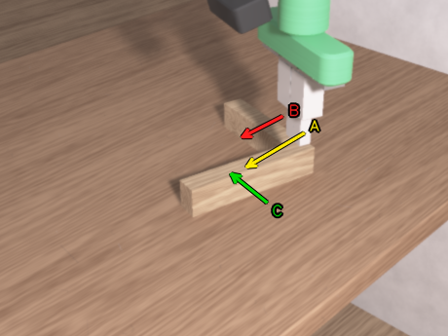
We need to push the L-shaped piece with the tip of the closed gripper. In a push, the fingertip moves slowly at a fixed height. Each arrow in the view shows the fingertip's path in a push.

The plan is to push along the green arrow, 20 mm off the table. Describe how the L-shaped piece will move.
It slides, and turns clockwise by about 15° (seen from above).
